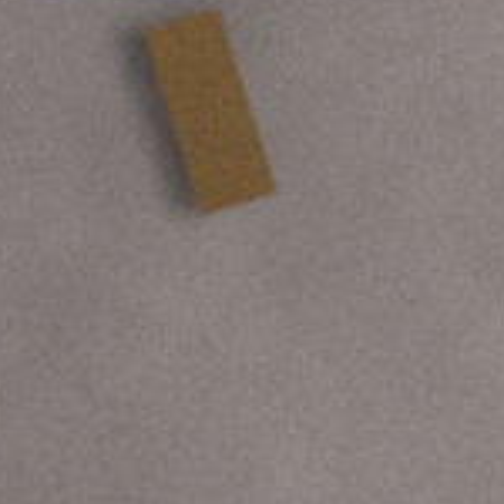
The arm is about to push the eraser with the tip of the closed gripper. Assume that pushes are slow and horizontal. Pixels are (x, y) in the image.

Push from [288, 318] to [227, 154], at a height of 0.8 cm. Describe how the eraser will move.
It slides along with almost no turn.
